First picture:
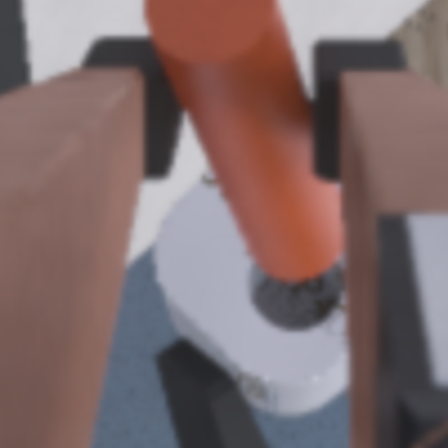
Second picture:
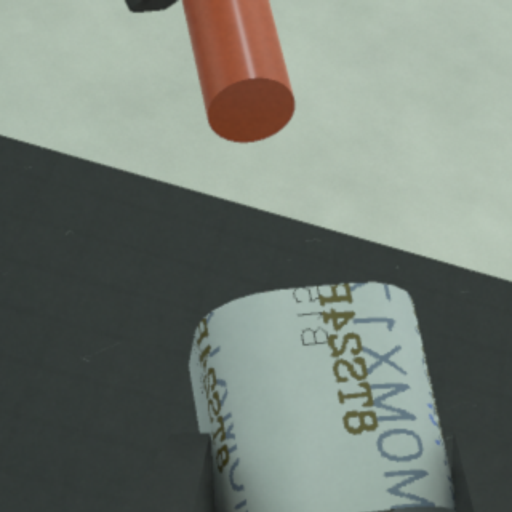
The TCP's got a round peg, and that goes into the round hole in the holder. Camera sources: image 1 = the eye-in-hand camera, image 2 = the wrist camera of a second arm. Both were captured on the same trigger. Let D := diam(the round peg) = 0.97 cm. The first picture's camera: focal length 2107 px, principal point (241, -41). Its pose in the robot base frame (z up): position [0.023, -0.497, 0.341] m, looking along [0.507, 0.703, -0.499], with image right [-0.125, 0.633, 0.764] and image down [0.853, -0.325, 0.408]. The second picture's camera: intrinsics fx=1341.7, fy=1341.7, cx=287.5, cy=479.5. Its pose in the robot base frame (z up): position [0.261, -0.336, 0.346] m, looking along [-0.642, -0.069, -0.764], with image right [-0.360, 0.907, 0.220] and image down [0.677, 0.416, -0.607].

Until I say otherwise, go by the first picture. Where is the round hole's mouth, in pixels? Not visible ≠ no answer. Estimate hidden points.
(295, 283)

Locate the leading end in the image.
(295, 229)

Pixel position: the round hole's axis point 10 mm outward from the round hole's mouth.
(295, 263)

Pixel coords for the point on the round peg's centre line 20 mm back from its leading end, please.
(264, 146)

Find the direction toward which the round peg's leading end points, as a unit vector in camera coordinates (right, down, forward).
[0.15, 0.46, 0.88]

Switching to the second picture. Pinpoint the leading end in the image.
(251, 111)

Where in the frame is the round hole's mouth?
(292, 325)

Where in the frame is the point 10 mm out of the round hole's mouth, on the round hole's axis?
(276, 239)

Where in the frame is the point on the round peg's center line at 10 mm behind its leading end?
(235, 45)

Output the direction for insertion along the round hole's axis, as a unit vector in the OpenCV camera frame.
[0.17, 0.94, -0.29]

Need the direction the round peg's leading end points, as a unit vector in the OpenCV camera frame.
[0.19, 0.87, -0.46]

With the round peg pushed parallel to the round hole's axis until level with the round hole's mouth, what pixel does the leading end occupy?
(292, 325)

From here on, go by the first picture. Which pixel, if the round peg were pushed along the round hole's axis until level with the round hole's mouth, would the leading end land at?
(295, 283)

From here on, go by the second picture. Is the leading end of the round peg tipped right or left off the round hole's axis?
right

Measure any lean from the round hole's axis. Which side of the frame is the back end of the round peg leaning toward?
Left

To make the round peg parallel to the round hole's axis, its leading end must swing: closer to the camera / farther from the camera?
farther

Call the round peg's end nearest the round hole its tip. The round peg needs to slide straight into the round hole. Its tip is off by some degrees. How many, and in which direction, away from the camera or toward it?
10 degrees, toward the camera.

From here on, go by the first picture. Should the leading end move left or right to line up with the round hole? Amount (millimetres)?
0 mm
